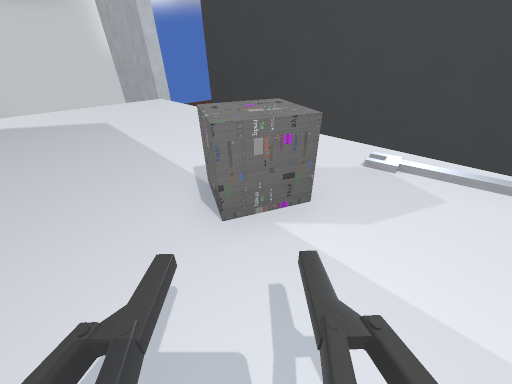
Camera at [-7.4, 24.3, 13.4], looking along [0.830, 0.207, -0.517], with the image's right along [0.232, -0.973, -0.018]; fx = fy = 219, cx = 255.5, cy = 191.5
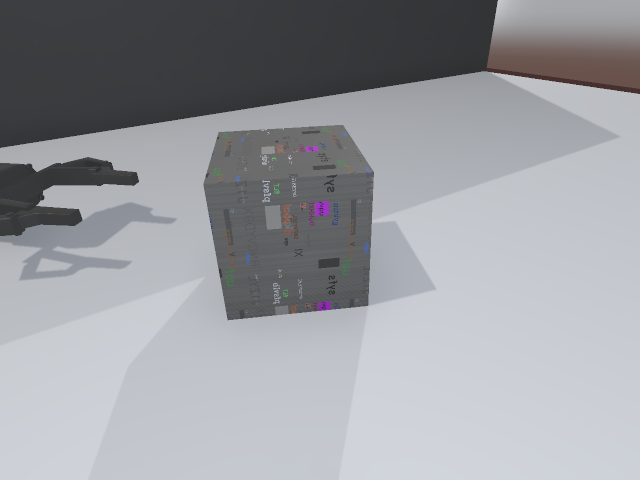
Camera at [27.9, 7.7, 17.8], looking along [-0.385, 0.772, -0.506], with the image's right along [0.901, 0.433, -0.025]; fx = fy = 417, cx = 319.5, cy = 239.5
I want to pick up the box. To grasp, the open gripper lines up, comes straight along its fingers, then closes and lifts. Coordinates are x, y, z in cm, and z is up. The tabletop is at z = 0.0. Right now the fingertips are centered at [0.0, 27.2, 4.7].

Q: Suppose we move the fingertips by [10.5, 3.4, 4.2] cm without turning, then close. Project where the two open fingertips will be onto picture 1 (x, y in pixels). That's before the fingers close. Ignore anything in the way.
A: [196, 123] and [271, 122]

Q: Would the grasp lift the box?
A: No
